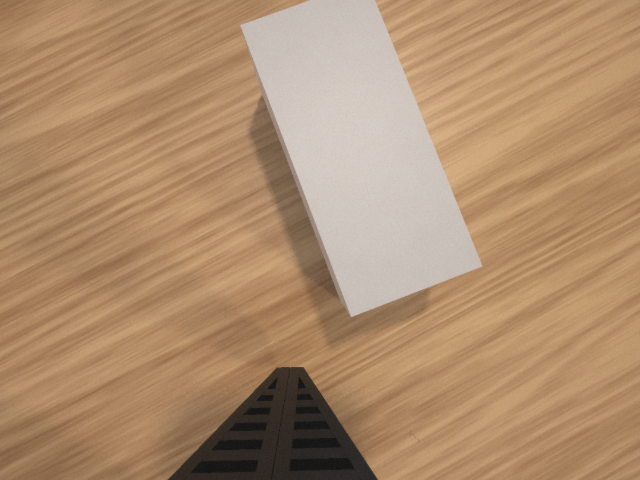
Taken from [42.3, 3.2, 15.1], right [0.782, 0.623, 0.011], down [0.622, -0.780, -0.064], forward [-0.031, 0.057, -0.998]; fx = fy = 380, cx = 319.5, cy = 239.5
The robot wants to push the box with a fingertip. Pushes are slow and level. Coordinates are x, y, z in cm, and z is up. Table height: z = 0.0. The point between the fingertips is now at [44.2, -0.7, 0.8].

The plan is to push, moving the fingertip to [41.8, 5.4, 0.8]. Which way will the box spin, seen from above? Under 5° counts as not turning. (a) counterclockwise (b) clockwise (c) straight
a

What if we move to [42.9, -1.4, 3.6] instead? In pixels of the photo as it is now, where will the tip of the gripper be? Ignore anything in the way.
[232, 399]
